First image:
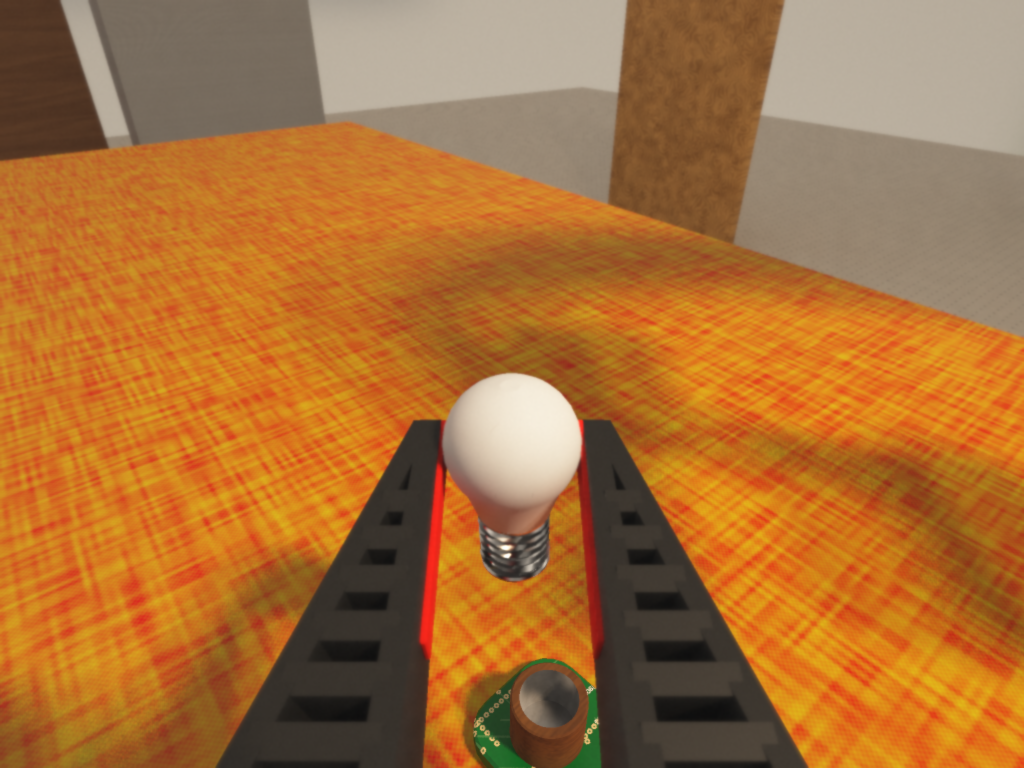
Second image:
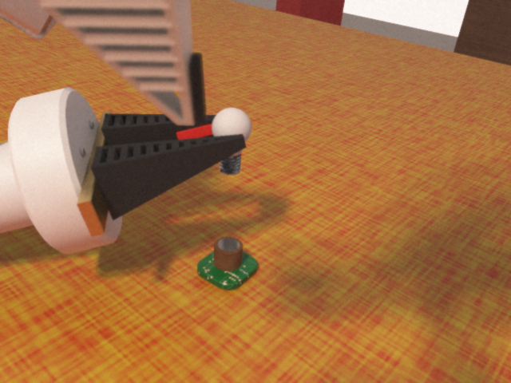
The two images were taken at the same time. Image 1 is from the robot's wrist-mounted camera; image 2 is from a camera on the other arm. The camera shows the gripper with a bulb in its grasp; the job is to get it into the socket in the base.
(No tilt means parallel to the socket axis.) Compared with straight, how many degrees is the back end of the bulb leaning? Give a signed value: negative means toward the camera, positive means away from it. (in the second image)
+2°
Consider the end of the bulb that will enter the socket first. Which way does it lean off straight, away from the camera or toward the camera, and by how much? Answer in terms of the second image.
Toward the camera, 2°
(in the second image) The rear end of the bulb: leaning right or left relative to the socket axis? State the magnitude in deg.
left, 1 degree
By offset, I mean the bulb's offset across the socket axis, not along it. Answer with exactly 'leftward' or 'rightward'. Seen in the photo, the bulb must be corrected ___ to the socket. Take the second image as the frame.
rightward
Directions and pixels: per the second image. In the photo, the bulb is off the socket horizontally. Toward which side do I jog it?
The right side
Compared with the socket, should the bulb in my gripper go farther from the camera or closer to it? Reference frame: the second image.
It should go closer to the camera.
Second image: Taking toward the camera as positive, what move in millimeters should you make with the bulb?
8 mm
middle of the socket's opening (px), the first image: (549, 697)
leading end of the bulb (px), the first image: (515, 556)
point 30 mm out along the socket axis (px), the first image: (556, 606)
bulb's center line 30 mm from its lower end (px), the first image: (511, 416)
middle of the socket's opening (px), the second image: (228, 244)
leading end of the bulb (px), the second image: (230, 170)
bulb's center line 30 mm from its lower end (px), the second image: (232, 118)
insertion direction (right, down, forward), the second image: [-0.08, 0.86, 0.50]
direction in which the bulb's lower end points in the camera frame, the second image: [-0.06, 0.88, 0.48]
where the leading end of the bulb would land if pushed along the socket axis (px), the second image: (225, 236)
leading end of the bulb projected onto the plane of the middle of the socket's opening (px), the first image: (512, 701)
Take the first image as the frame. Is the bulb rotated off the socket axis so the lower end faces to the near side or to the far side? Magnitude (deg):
far side, 1 degree
